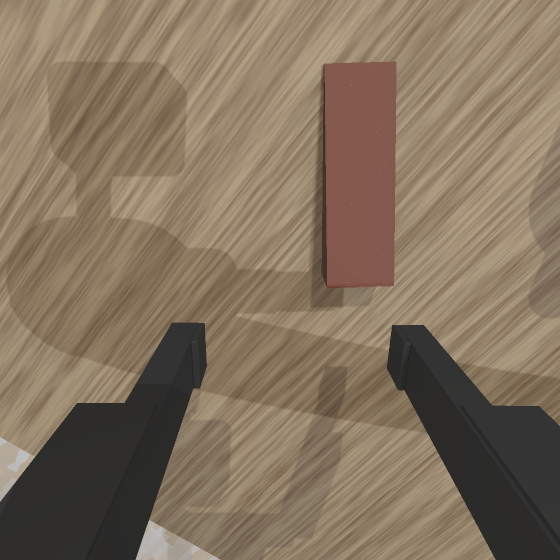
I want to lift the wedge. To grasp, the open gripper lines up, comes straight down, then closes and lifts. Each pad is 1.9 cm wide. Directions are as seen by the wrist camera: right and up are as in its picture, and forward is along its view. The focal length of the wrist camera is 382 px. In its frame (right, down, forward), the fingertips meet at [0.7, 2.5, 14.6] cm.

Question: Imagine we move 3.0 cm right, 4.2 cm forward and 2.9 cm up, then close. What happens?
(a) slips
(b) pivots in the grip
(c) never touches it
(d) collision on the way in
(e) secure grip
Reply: e

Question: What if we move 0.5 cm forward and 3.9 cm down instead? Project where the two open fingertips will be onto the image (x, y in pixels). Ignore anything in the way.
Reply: [208, 443] and [385, 443]

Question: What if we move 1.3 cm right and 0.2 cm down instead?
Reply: [241, 351] and [423, 352]

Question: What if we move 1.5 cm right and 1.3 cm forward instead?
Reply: [247, 339] and [414, 341]

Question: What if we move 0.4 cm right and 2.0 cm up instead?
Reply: [216, 292] and [398, 294]
